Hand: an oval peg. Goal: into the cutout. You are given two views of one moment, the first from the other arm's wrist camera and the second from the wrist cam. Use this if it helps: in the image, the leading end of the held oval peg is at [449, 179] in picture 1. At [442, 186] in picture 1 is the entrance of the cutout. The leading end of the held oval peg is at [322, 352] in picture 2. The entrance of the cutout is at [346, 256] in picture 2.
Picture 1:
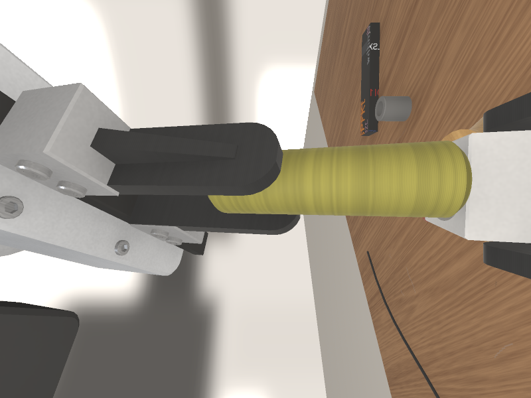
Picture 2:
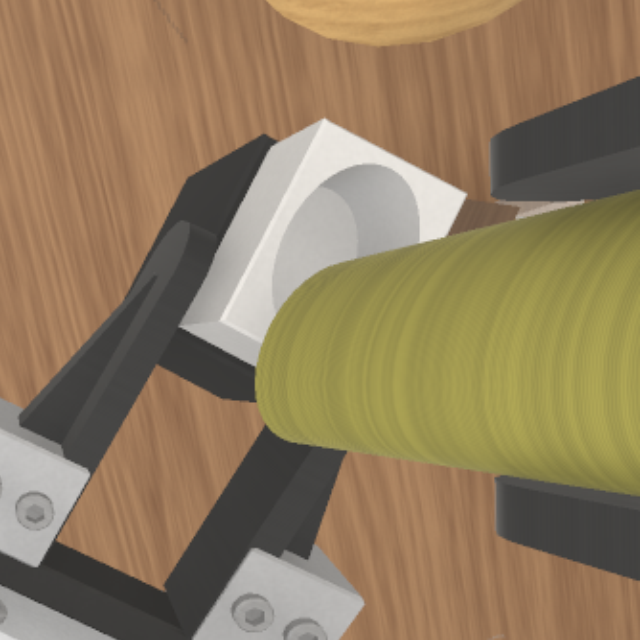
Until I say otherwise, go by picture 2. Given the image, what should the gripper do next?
Twist the oval peg 3° anticlockwise, as seen from its rear end. Shift the oval peg 11 mm toward the top of the picture and 6 mm further from the camera. Then guide it straight in.
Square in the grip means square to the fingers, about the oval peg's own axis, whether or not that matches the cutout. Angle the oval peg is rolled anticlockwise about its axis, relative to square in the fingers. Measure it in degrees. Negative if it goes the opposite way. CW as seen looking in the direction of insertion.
-30
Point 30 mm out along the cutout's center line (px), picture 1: [314, 186]
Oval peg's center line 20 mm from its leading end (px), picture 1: [342, 181]
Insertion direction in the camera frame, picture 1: [0.96, 0.02, -0.29]
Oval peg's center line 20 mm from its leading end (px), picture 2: [449, 345]
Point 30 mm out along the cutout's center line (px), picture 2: [569, 207]
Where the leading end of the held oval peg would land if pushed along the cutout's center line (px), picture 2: [310, 352]
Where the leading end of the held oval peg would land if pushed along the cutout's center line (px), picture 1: [464, 179]
